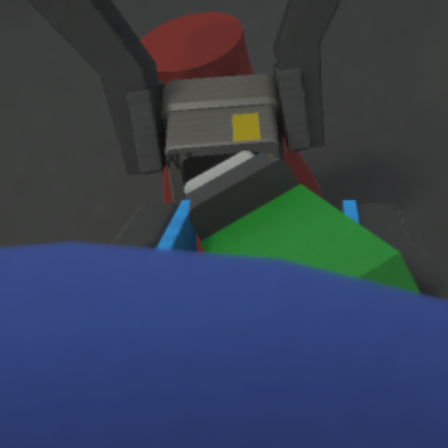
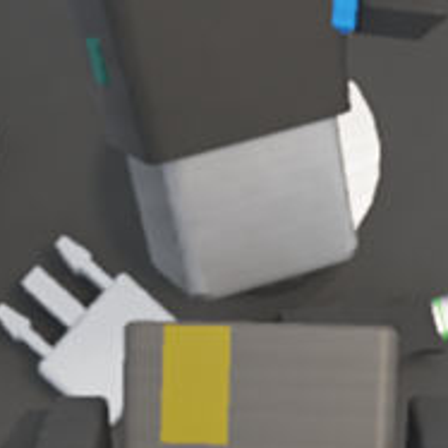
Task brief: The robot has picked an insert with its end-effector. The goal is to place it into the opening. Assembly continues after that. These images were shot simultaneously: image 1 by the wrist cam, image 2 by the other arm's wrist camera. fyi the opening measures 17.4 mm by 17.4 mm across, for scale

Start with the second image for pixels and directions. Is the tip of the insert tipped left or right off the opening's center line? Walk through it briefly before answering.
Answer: Tip at [252, 261]
10 mm back along its center line: [229, 145]
If it were straight, that would be at [256, 145]
The difference has a component of 26.1 px left
At about 11.68 px/mm, that's 26.1 / 11.68 = 2.2 mm
Its tail end leans asin(2.2 / 10) = 13° that way, so its tip points right
Answer: Right
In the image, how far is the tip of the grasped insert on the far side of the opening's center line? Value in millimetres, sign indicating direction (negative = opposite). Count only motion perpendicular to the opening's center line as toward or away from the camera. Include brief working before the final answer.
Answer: The second image: tip at [252, 261], opening at [267, 340]
The first image: tip at [232, 198], opening at [226, 187]
Let g be the gap along the axis, d the offset away from the second image's camera, and s the offset to the right in the second image
s ≈ -1.5 mm
In the second image it looks 6.8 mm out along the axis: 0.99 g - 0.13 d = 6.8
In the first image it looks 2.2 mm out along the axis: 0.63 g + 0.77 d + 0.1 s = 2.2
Solving: g = 6.6 mm, d = -2.3 mm
Answer: -2.3
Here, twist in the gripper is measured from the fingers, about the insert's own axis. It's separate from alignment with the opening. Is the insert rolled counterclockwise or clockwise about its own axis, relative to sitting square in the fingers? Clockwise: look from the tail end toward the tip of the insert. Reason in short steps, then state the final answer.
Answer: Across its tip, its midline runs from [175, 284] to [328, 239]
Square in the fingers, that would run from [174, 274] to [333, 249]
So it's rolled about 27° counterclockwise
Answer: Counterclockwise
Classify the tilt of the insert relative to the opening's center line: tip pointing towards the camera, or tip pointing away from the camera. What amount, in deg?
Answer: Away, 27°
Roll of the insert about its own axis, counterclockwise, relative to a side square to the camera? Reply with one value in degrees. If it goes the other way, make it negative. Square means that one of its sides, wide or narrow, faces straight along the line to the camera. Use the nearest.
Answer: 16
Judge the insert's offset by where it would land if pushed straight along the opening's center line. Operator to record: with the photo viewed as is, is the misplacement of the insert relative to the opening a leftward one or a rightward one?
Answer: Leftward
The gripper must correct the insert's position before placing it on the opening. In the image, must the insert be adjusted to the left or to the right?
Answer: To the right
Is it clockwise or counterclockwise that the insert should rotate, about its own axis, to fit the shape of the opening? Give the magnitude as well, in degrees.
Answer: Clockwise, 20°
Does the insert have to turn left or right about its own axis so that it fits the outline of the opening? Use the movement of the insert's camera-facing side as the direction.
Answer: Left
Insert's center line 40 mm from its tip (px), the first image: [281, 253]
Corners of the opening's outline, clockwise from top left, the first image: [179, 157], [266, 150], [270, 215], [188, 222]
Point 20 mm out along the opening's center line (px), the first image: [228, 256]
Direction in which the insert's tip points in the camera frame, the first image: [-0.28, -0.12, 0.95]
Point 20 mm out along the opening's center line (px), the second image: [274, 114]
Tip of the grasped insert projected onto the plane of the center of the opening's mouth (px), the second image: [250, 336]
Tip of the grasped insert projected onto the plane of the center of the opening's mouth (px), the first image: [231, 177]
